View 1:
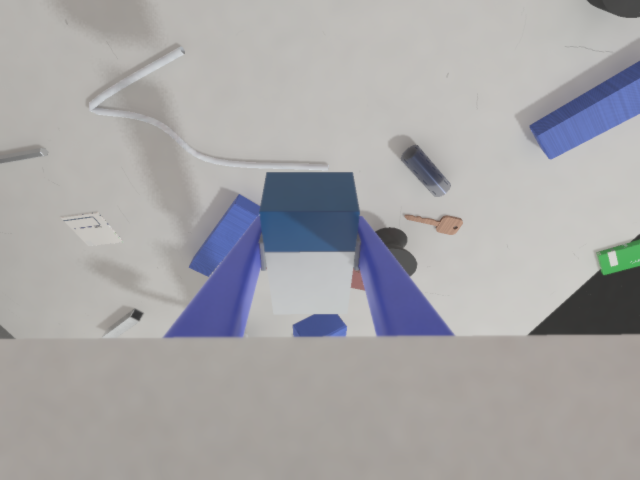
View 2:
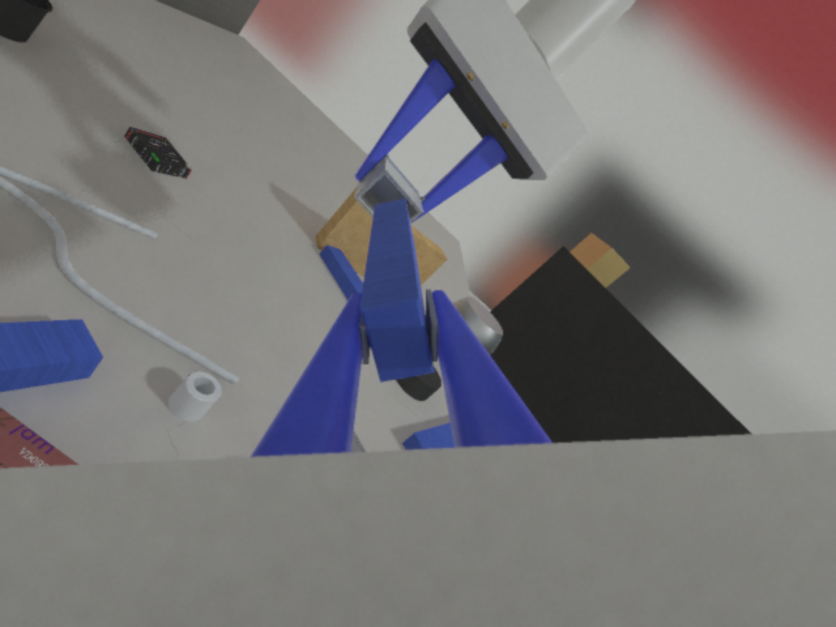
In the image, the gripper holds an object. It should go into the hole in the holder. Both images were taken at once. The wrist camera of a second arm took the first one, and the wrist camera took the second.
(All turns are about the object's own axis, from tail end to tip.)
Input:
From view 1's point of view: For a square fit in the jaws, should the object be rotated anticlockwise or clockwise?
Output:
anticlockwise

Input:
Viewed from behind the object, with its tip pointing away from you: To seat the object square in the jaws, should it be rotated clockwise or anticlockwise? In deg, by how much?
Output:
10 degrees clockwise

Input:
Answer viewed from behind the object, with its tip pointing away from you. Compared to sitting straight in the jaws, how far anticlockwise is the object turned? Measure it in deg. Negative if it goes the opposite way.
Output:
+10

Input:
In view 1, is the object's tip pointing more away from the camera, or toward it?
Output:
toward
